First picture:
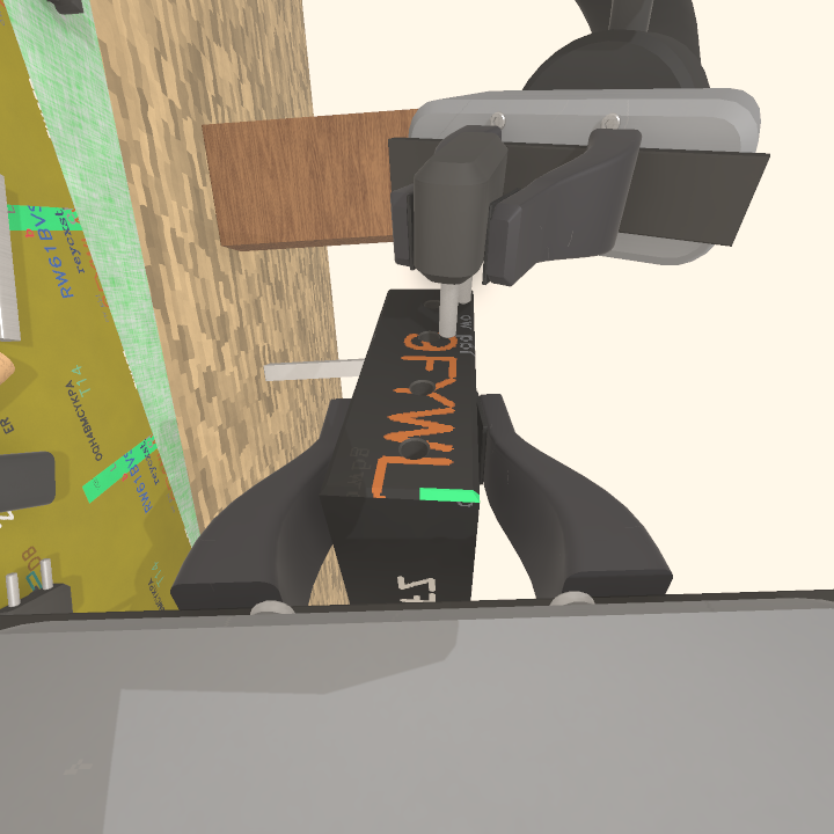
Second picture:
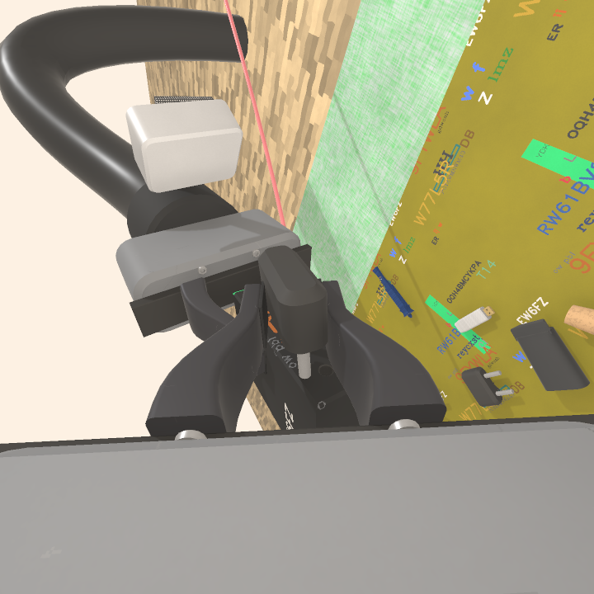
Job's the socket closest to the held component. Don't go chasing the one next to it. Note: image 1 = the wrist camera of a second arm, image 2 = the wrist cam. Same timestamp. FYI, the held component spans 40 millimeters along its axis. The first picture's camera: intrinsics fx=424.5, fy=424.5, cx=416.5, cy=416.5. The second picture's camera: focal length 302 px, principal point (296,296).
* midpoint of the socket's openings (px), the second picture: (312,354)
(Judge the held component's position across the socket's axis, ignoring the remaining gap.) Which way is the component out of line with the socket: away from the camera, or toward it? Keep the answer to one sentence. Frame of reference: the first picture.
It is out of line toward the camera.
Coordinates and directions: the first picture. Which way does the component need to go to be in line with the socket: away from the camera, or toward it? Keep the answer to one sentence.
It needs to go away from the camera.
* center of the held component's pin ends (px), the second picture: (297,357)
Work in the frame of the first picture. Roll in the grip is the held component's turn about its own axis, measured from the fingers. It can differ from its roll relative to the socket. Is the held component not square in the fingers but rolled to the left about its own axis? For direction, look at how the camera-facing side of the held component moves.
no
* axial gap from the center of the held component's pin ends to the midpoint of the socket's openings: 1.0 mm
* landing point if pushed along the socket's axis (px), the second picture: (297,359)
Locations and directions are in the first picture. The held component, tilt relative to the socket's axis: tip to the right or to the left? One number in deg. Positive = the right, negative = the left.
-2.1
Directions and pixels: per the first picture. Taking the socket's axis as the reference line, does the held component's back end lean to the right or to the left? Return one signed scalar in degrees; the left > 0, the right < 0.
-2.1
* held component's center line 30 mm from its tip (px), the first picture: (463,196)
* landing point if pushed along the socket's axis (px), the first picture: (455,320)
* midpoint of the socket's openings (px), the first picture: (431,319)
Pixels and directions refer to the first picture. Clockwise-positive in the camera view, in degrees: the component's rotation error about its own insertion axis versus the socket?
11.5°
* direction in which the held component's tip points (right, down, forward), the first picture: [0.00, 0.74, 0.67]
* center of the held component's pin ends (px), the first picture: (455,316)
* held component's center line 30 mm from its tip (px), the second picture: (290,291)
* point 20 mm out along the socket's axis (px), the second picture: (312,313)
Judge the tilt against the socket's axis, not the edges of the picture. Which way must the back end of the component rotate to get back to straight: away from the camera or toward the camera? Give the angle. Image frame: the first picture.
Away from the camera, 2.2°
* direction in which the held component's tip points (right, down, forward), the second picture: [0.08, 0.84, 0.53]
